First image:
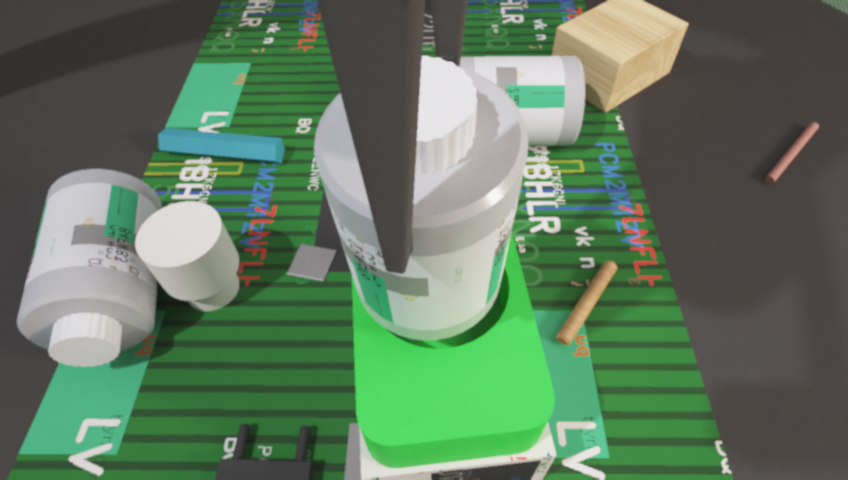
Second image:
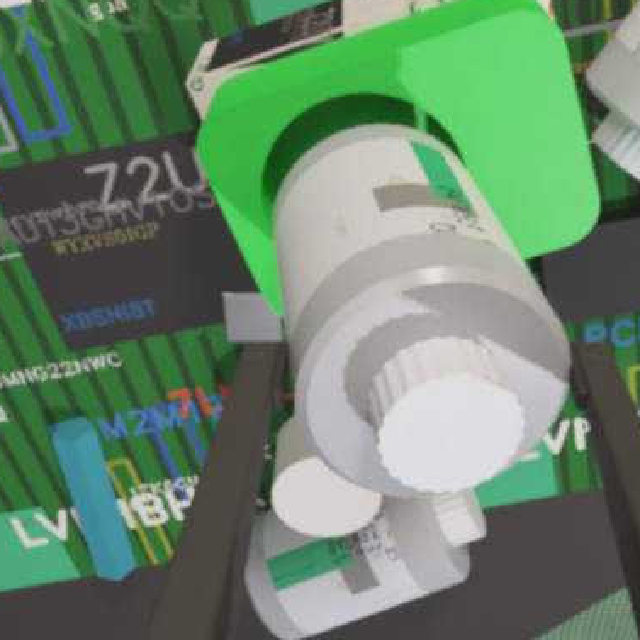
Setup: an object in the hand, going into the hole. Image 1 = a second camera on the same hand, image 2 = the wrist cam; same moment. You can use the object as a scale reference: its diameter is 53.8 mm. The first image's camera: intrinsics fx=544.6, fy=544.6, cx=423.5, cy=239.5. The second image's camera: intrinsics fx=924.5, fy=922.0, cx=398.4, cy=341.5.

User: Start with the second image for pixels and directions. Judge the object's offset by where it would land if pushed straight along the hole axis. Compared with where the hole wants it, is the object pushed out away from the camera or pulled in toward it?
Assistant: Pushed out
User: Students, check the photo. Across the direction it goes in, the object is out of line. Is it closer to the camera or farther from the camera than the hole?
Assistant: Farther
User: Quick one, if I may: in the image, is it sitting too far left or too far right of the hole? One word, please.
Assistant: right
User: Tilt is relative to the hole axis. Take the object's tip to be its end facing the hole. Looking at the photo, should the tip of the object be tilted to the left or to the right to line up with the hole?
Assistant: To the right.
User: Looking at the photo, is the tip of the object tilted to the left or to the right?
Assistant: To the left.
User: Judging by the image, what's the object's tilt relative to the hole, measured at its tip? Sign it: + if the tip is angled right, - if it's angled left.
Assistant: -7.2°
